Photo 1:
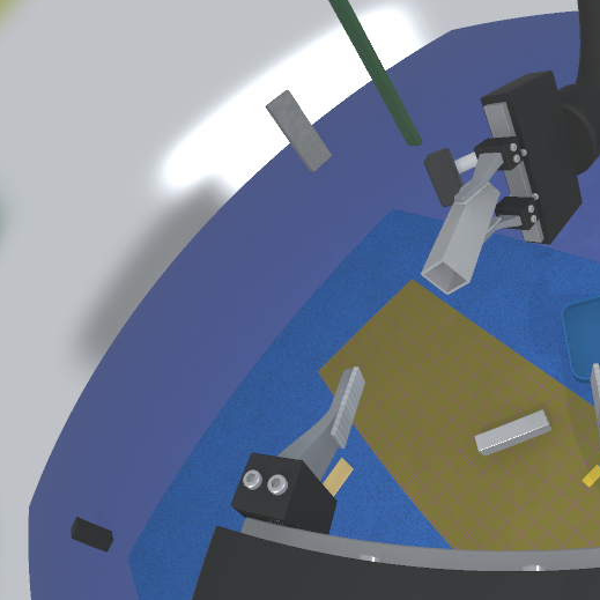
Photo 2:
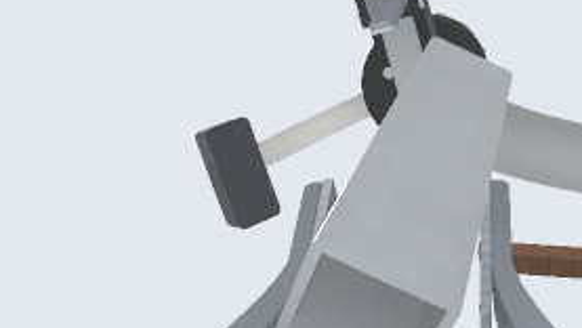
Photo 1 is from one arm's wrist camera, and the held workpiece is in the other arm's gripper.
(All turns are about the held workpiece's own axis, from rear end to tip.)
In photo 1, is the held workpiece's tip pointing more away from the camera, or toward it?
Toward
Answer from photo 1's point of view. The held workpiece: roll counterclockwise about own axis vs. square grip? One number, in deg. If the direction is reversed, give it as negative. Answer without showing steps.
27
